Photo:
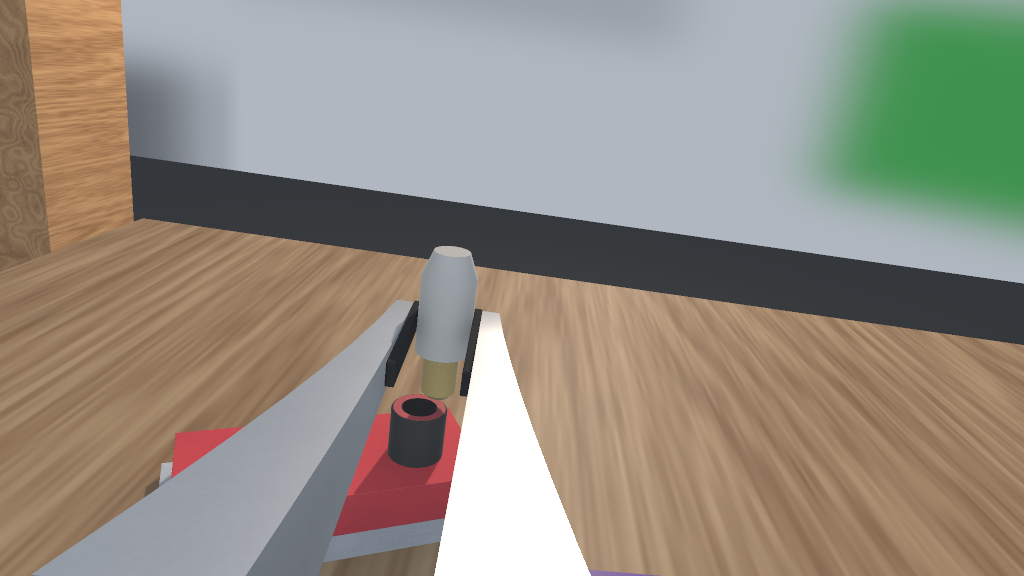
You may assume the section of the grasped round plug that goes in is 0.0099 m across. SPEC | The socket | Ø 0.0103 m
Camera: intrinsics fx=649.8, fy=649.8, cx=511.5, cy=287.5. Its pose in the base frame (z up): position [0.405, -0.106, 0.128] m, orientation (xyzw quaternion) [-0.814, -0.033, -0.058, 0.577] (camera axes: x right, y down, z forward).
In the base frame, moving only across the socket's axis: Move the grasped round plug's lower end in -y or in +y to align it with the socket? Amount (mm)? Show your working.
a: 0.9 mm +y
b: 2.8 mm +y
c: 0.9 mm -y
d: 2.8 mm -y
Move right ≈ -4.7 mm, along [1.00, 0.06, 0.00]
Move away from the camera ≈ -2.5 mm, along [-0.06, 1.00, 0.00]
y: -4.7 × 0.06 + -2.5 × 1.0 = -2.8 mm
Answer: d

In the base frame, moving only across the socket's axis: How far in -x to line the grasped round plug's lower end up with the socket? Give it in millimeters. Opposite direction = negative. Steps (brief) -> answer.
Move right ≈ -4.7 mm, along [1.00, 0.06, 0.00]
Move away from the camera ≈ -2.5 mm, along [-0.06, 1.00, 0.00]
x: -4.7 × 1.0 + -2.5 × -0.06 = -4.6 mm
Answer: +4.6

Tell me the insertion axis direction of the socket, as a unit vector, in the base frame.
[0.00, 0.00, -1.00]

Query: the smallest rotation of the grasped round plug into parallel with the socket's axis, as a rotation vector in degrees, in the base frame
[0, 0, 0]

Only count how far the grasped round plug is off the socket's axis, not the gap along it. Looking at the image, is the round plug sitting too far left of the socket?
No

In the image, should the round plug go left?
Yes

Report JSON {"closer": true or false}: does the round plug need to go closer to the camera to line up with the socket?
{"closer": true}

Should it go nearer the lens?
Yes

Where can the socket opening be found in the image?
x=419, y=407

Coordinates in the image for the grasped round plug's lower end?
x=437, y=394

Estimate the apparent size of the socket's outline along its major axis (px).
36 px

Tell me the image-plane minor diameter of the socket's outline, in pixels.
18 px

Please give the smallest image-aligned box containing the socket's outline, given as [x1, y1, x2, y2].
[401, 398, 437, 416]

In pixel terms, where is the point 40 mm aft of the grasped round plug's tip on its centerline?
x=451, y=263

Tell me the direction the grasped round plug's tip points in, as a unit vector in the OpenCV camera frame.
[-0.13, 0.94, 0.33]

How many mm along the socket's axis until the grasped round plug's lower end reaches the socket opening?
3.3 mm

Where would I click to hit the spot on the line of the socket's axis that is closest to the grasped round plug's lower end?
x=420, y=397

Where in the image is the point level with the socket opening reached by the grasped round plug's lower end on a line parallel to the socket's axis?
x=436, y=404
